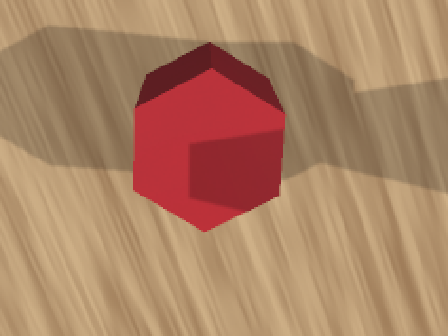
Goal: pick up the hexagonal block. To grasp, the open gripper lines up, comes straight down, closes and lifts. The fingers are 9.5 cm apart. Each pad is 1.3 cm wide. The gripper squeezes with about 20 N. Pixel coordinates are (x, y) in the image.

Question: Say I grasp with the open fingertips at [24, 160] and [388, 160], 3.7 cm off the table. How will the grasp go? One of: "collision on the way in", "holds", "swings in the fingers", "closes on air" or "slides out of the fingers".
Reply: holds
